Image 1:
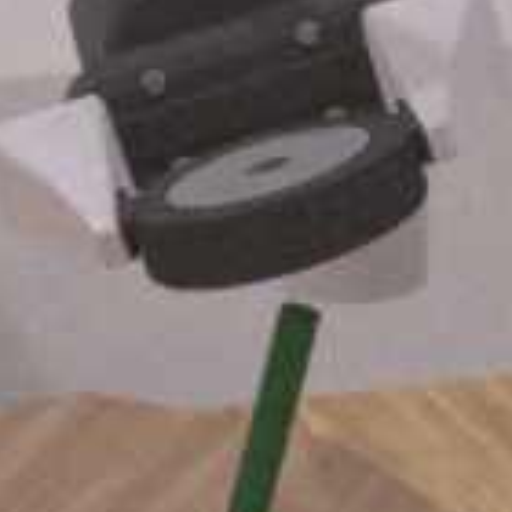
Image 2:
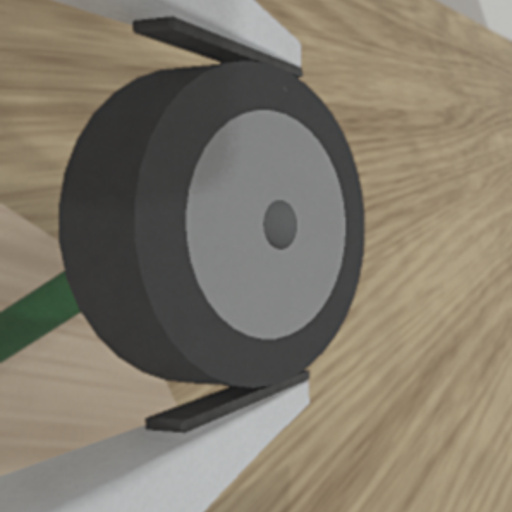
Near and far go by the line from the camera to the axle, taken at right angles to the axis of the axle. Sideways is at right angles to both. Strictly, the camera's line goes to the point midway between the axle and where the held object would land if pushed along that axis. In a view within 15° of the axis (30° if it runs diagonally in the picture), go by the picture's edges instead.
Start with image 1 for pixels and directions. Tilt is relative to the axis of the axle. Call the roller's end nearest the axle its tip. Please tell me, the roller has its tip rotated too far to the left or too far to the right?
Too far to the right.
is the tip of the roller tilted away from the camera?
no
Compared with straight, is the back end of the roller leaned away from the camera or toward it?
Away from the camera
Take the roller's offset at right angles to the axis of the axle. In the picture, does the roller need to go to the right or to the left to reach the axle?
It needs to go to the right.
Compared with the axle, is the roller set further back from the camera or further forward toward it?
Further back
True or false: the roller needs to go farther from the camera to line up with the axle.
False
